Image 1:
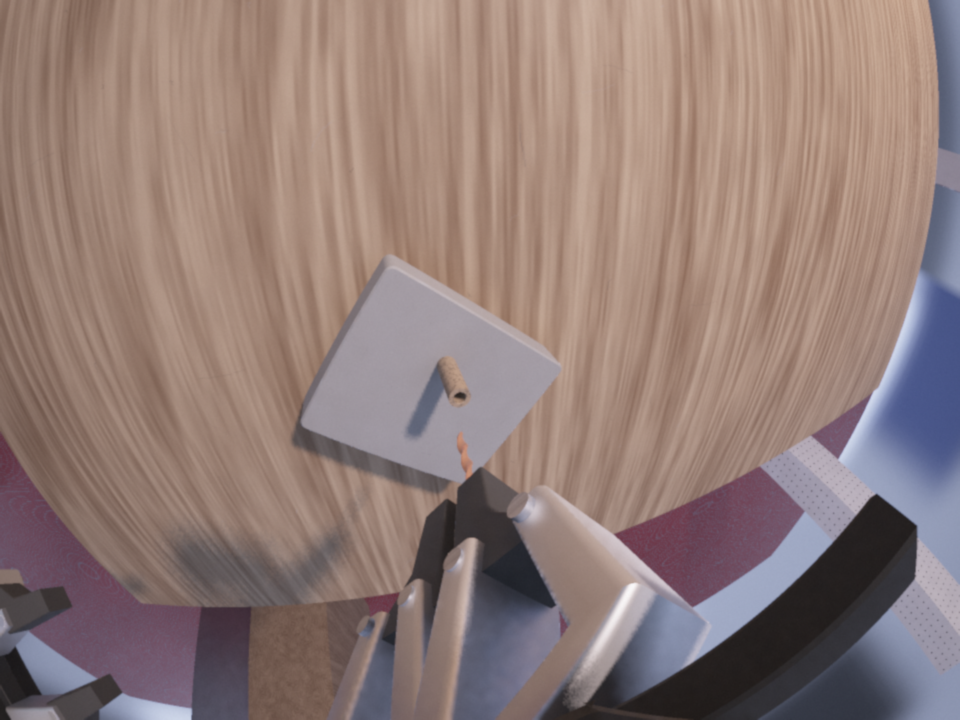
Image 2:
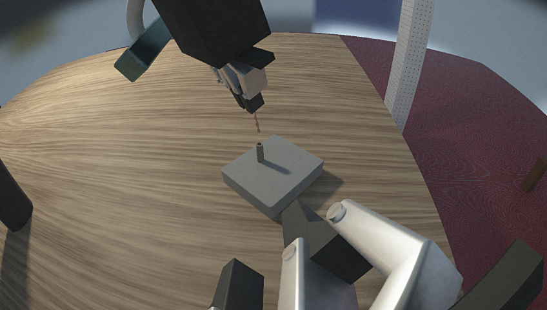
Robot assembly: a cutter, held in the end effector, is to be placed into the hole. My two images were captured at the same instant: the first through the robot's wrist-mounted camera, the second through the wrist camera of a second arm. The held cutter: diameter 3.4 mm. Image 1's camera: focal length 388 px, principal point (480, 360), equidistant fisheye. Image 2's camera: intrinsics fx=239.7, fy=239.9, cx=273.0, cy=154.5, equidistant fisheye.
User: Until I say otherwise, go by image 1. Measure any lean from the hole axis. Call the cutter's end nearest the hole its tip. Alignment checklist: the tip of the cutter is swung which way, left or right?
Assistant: right

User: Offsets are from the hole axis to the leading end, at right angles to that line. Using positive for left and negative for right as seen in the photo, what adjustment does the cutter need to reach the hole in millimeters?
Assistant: -4.5 mm

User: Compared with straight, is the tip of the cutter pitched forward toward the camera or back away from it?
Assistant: The tip is pitched back away from the camera.
